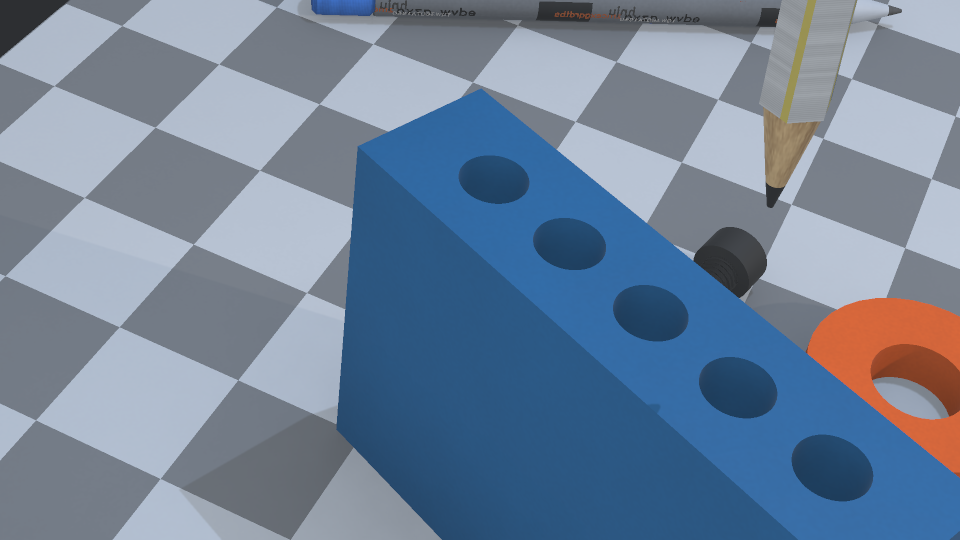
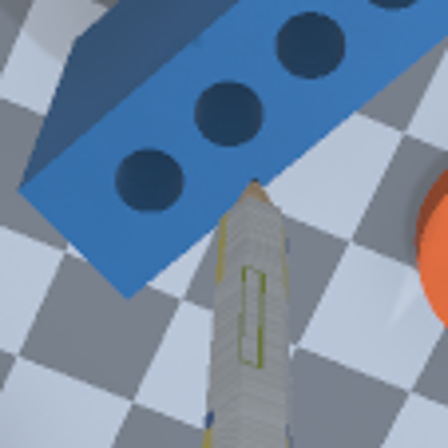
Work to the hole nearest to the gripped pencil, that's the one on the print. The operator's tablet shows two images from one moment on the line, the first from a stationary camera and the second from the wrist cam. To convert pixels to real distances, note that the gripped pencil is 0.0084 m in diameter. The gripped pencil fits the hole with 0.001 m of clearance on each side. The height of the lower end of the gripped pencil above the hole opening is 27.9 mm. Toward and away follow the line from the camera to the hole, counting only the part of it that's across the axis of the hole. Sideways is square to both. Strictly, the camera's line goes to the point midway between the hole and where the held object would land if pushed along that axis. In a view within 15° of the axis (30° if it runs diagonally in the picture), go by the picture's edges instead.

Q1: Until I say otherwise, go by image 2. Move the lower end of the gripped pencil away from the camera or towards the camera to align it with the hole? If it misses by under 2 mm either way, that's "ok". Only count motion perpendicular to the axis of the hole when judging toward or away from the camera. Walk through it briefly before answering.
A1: Image 2: leading end at [255, 181], hole at [229, 114]
Image 1: leading end at [770, 205], hole at [738, 387]
Let g be the gap along the axis, d the offset away from image 2's camera, and s the offset to the right in image 2
s ≈ 4.2 mm
In image 2 it looks 8.2 mm out along the axis: 0.38 g + 0.92 d - 0.02 s = 8.2
In image 1 it looks 21.4 mm out along the axis: 0.68 g + 0.21 d + 0.7 s = 21.4
Solving: g = 27.9 mm, d = -2.5 mm
Answer: away
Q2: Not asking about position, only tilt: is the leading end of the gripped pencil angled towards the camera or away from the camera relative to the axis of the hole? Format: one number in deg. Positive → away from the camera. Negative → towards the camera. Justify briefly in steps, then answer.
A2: Leading end at [255, 181]
50 mm back along its center line: [250, 366]
If it were straight, that would be at [245, 399]
The difference has a component of 31.8 px towards the camera
At about 9.1 px/mm, that's 31.8 / 9.1 = 3.5 mm
Its tail end leans asin(3.5 / 50) = 4° that way, so its leading end points away from the camera
Answer: 4
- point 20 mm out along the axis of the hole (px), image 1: [777, 280]
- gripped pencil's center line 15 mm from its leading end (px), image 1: [794, 106]
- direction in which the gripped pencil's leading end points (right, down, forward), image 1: [-0.04, 0.71, 0.71]
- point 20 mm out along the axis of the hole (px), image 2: [223, 171]
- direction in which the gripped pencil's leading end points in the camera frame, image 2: [-0.01, -0.18, 0.98]
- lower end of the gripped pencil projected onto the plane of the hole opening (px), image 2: [258, 99]
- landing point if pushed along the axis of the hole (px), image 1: [717, 360]
